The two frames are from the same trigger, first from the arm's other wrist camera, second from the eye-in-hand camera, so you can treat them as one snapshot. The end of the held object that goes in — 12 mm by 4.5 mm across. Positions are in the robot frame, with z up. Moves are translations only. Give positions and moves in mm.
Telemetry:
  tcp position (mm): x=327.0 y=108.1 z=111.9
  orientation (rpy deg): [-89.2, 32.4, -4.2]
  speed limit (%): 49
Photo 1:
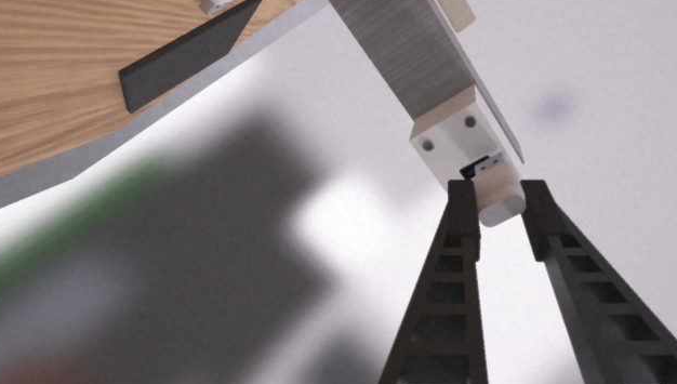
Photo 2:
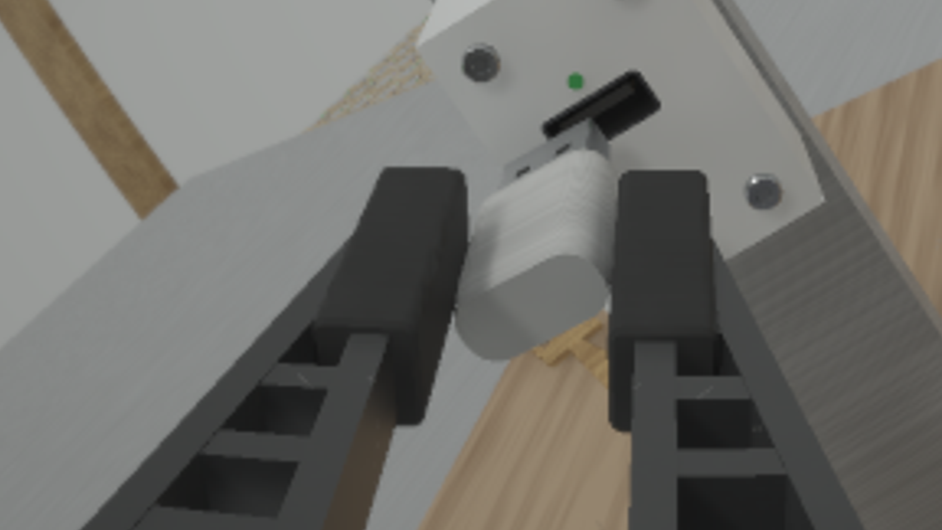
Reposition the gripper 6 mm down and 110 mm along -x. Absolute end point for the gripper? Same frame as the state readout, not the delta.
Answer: x=217.0 y=108.1 z=105.9
